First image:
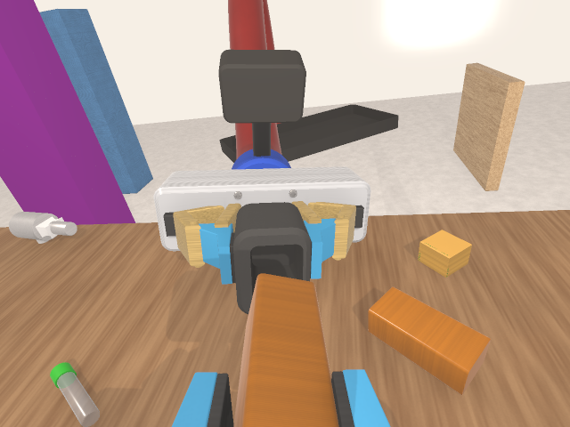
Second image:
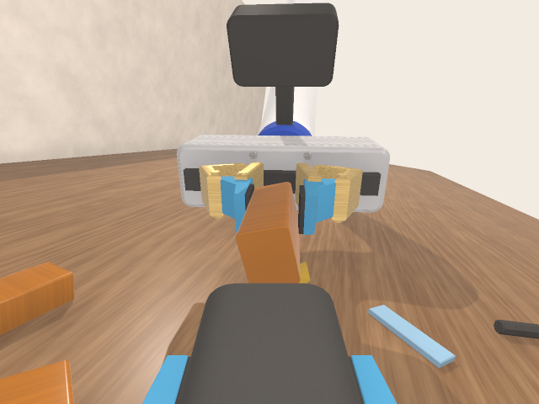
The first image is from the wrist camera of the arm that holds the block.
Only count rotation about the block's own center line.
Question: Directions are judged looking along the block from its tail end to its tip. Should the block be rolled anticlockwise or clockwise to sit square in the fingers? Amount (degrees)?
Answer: 13° anticlockwise

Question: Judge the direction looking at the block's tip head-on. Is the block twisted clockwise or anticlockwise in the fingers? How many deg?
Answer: 13° anticlockwise

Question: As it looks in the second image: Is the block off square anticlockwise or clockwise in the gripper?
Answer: anticlockwise
